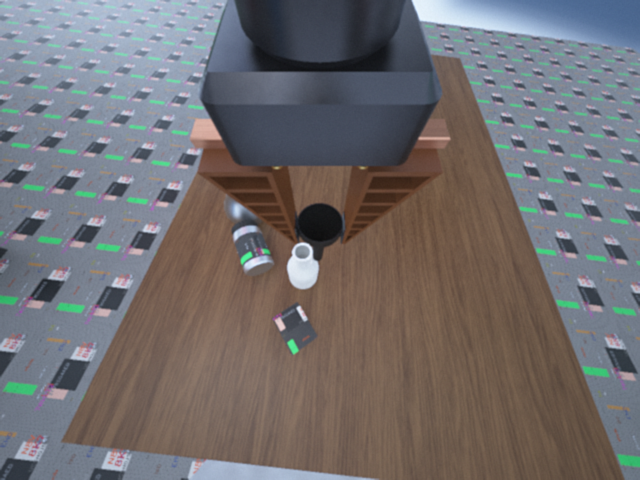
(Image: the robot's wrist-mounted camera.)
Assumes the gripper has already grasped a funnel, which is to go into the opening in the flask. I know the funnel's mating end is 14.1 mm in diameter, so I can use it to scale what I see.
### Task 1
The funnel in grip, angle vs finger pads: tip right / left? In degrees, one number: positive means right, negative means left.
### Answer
-2
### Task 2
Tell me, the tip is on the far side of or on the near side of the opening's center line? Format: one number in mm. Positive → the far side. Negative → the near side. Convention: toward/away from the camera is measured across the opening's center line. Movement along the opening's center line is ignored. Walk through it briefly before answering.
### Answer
Tip at [317, 256], opening at [302, 251]
Gap along the axis ≈ 25.0 mm
Pushed straight in, it lands at [316, 264]
Its miss has a component of 11.5 px to the near side
Scale that way ≈ 0.71 px/mm
Offset = 11.5 / 0.71 = 16.2 mm
Answer: -16.2
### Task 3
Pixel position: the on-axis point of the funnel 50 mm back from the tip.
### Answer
[319, 238]
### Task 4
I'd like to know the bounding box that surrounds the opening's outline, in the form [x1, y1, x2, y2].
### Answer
[294, 244, 310, 259]
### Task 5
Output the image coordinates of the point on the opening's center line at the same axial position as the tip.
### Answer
[302, 243]
